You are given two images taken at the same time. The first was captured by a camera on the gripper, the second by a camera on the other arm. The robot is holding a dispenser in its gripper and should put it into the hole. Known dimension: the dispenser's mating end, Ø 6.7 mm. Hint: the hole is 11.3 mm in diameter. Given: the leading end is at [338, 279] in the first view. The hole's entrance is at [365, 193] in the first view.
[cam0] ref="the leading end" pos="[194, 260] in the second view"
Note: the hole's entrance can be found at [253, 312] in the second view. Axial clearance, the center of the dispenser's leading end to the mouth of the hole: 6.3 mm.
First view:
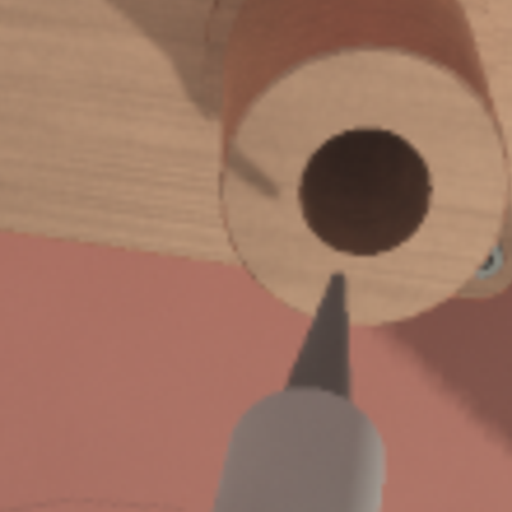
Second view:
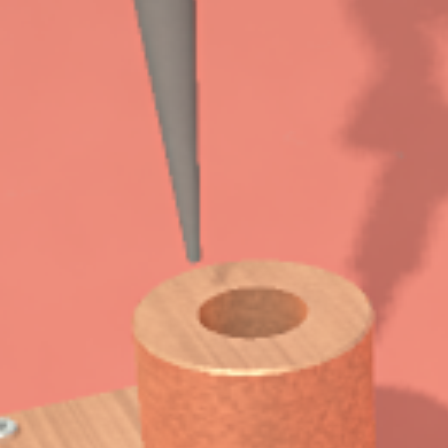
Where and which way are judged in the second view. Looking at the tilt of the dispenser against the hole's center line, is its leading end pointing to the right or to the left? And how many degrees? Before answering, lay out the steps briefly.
Leading end at [194, 260]
20 mm back along its center line: [172, 65]
If it were straight, that would be at [181, 70]
The difference has a component of 9.5 px to the left
At about 10.58 px/mm, that's 9.5 / 10.58 = 0.9 mm
Its tail end leans asin(0.9 / 20) = 3° that way, so its leading end points to the right
Final answer: 3 degrees right

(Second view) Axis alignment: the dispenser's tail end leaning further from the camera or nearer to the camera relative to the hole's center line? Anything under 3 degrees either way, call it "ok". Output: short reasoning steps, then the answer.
Leading end at [194, 260]
20 mm back along its center line: [172, 65]
If it were straight, that would be at [181, 70]
The difference has a component of 7.2 px further from the camera
At about 3.74 px/mm, that's 7.2 / 3.74 = 1.9 mm
Its tail end leans asin(1.9 / 20) = 5° that way, so its leading end points nearer to the camera
Final answer: further

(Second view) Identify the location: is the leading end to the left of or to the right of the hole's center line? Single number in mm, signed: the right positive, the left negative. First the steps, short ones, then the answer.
Leading end at [194, 260], hole at [253, 312]
Gap along the axis ≈ 6.3 mm
Pushed straight in, it lands at [198, 316]
Its miss has a component of 55.1 px to the left
Scale that way ≈ 9.81 px/mm
Offset = 55.1 / 9.81 = 5.6 mm
Final answer: -5.6
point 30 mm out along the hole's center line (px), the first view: [384, 344]
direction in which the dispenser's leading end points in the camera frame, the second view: [0.05, 0.89, 0.45]
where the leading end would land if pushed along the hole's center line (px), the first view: [335, 250]

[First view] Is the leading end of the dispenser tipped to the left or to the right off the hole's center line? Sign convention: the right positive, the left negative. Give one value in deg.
6

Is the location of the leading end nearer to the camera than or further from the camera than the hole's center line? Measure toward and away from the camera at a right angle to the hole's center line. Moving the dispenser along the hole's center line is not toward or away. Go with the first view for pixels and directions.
further
